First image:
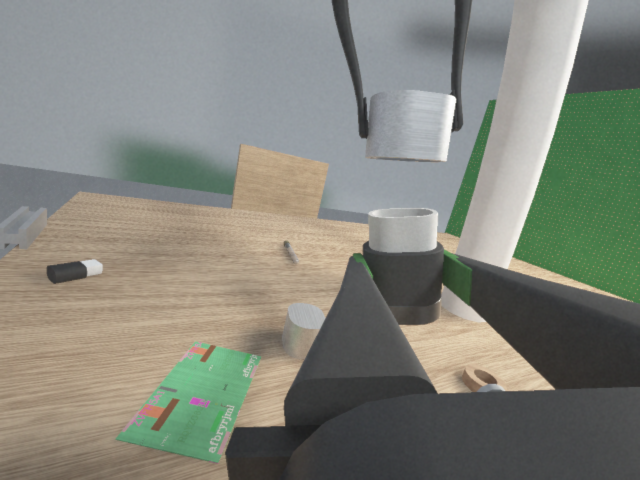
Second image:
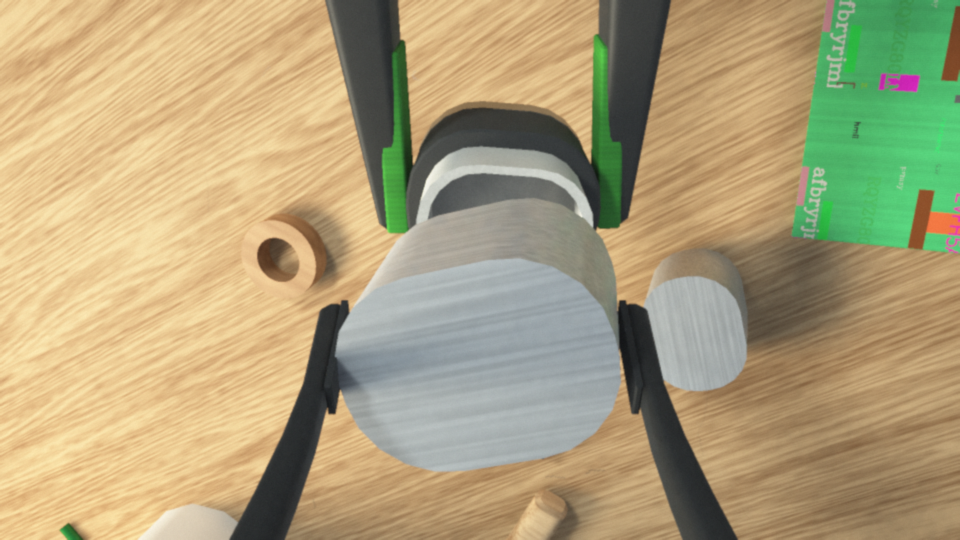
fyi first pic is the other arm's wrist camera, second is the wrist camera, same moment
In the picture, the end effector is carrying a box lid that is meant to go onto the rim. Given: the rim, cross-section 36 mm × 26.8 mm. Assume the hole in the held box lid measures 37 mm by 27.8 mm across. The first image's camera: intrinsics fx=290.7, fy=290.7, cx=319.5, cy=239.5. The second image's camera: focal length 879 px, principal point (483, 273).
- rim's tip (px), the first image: (402, 212)
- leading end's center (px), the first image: (404, 159)
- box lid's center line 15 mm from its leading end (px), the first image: (408, 129)
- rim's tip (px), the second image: (504, 231)
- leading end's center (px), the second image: (497, 293)
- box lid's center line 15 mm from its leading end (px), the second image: (487, 328)
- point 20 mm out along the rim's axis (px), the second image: (506, 263)
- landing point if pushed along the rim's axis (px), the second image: (496, 245)
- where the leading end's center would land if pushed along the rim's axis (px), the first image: (403, 211)

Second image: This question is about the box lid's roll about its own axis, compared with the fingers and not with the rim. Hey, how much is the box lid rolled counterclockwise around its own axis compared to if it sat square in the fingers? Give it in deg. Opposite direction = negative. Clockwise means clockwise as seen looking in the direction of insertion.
15

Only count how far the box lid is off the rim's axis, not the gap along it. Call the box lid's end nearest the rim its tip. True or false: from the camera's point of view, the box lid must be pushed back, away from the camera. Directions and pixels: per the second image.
False

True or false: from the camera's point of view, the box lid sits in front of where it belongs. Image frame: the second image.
False

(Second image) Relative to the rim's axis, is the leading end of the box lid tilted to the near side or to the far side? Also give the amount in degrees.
2 degrees to the near side

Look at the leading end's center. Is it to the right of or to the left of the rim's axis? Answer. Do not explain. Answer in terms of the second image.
left

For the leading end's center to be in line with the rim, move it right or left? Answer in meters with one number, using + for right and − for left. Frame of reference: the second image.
0.0018

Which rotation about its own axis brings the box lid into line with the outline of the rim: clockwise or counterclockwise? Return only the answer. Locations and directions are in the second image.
clockwise

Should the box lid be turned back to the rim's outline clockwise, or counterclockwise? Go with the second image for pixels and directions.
clockwise

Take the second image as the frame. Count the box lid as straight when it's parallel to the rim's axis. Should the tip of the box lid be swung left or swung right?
It should be swung left.

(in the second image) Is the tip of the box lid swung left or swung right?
It's swung right.

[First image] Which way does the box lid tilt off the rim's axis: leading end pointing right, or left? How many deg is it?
6 degrees left
